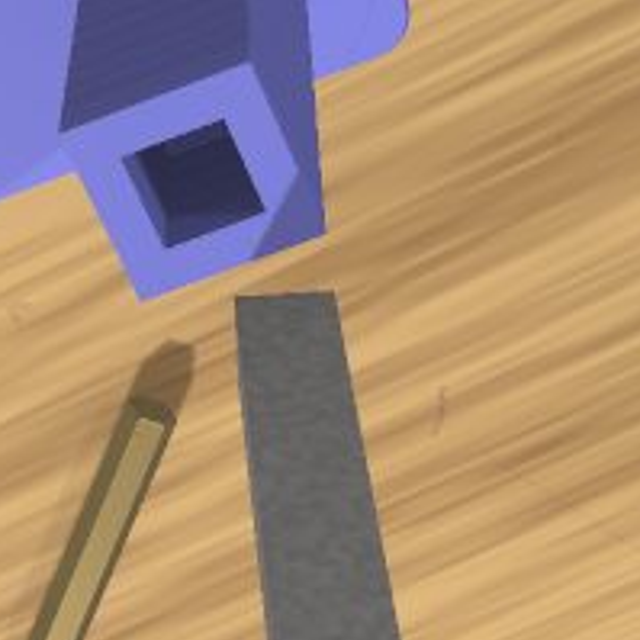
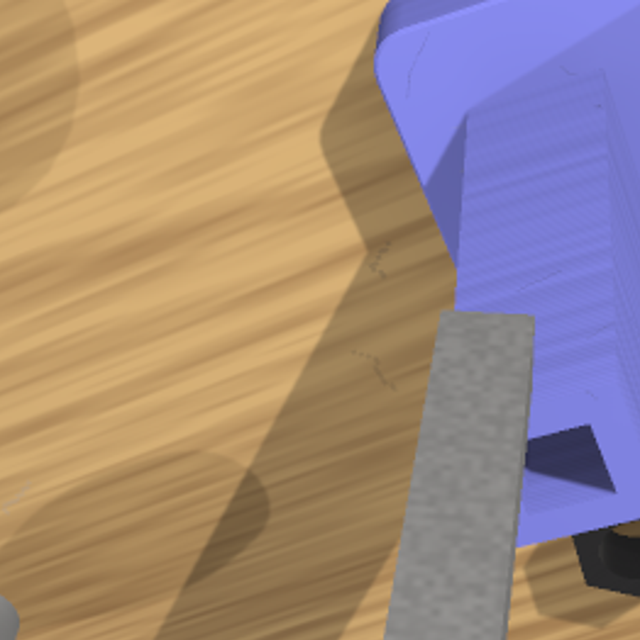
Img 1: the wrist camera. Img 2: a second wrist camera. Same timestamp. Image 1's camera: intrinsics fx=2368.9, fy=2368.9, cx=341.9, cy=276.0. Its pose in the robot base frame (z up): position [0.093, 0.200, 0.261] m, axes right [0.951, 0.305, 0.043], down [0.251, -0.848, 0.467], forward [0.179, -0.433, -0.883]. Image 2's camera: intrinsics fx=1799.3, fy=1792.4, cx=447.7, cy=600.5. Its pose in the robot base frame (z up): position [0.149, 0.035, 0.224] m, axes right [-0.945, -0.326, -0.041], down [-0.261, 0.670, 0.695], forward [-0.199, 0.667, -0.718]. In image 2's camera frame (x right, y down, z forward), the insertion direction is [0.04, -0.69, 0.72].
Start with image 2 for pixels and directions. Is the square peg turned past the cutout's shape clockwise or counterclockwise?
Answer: clockwise
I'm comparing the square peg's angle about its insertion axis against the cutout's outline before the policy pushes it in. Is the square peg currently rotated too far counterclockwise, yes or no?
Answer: No.
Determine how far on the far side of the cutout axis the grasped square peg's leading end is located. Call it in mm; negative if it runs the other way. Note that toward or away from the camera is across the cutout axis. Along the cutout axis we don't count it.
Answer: -13
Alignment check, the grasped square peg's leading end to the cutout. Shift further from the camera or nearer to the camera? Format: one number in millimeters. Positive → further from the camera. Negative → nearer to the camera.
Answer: 13
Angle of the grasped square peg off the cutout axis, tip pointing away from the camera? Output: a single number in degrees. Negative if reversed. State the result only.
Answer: 2
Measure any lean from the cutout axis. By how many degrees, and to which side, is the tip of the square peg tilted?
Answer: 3° to the right
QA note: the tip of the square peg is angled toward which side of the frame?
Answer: Right
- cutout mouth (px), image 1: (193, 185)
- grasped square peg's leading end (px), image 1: (285, 336)
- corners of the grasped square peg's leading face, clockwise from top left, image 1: (233, 296), (334, 290), (336, 375), (237, 382)
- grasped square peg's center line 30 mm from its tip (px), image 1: (321, 574)
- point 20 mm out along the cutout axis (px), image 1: (190, 317)
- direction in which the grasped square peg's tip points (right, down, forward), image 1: [-0.10, -0.49, 0.87]
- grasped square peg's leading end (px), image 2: (487, 351)
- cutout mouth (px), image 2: (558, 470)
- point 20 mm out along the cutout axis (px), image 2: (558, 635)
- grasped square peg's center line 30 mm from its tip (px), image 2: (453, 600)
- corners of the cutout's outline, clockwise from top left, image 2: (497, 447), (589, 423), (617, 493), (527, 515)
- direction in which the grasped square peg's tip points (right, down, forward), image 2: [0.09, -0.67, 0.73]
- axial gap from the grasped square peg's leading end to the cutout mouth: 0 mm
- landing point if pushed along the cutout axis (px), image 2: (487, 348)
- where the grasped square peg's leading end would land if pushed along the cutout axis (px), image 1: (285, 333)
